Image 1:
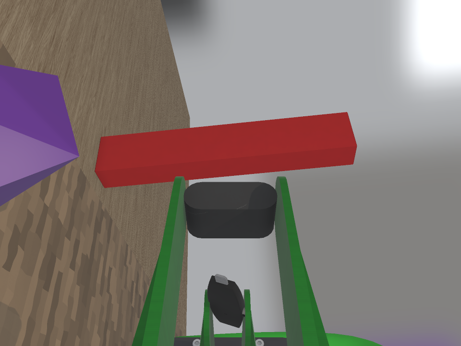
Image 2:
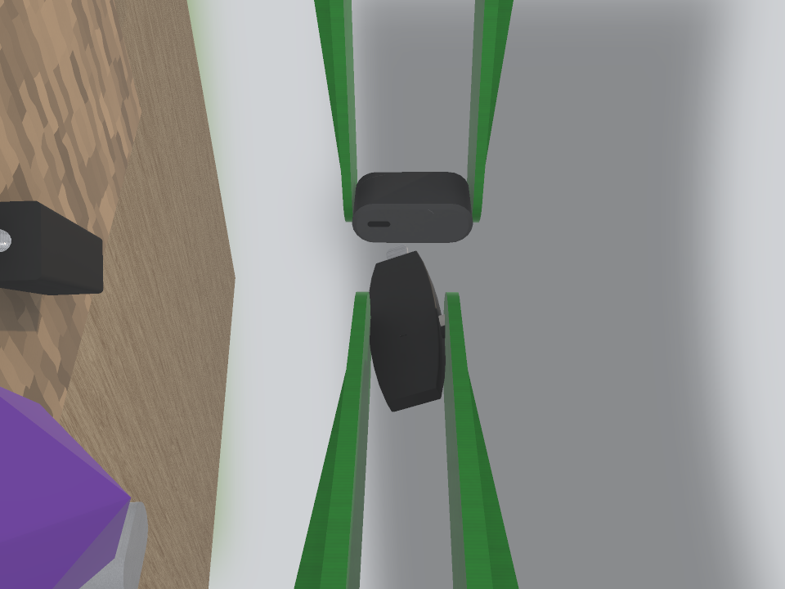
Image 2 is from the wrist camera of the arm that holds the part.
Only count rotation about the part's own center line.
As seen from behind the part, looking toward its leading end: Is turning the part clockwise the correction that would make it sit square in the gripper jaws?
yes
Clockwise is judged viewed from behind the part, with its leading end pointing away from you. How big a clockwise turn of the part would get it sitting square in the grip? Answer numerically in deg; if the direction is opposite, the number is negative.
19
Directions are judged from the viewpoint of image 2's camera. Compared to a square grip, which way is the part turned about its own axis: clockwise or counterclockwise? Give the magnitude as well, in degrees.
counterclockwise, 19°
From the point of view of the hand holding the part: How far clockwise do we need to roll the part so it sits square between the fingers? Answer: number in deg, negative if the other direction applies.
19
